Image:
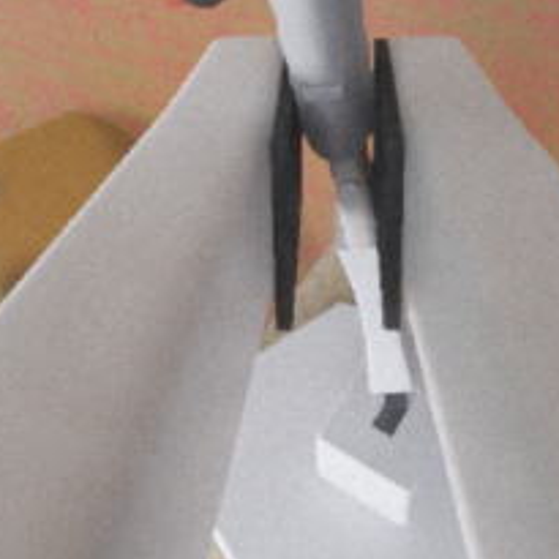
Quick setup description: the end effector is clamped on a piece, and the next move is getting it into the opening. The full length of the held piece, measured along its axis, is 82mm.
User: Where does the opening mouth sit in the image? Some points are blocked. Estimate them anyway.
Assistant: [394, 408]
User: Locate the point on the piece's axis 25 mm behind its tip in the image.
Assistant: [376, 284]
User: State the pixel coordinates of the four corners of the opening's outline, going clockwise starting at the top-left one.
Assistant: [397, 380], [418, 392], [392, 437], [371, 424]
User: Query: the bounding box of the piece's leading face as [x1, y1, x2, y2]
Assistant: [385, 360, 408, 411]
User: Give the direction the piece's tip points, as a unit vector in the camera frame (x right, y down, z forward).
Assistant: [0.15, 0.74, 0.65]
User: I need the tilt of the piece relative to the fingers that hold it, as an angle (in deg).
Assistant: 68
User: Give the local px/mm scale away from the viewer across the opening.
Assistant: 6.7
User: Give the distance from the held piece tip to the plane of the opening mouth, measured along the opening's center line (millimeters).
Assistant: 3.3
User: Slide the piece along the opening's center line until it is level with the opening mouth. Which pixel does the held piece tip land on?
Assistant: [395, 397]
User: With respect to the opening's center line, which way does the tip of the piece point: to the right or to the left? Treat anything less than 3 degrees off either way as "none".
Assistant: Right
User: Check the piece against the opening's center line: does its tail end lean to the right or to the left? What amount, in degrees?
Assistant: 9 degrees left
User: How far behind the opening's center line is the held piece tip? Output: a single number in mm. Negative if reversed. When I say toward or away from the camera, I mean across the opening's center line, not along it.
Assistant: 1.6
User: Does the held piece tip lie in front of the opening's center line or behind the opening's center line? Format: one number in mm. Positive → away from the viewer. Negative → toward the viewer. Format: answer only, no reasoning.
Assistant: 1.6
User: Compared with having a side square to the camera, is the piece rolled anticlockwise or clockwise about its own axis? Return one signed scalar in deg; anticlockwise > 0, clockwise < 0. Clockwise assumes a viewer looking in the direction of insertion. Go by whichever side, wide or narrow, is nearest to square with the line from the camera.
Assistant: -8
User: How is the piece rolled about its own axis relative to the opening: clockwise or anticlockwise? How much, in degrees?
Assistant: 31 degrees anticlockwise
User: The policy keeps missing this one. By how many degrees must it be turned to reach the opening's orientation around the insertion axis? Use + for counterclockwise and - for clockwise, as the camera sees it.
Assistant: -31°
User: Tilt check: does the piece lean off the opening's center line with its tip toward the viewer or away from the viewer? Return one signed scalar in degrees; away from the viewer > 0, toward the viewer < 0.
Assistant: 2
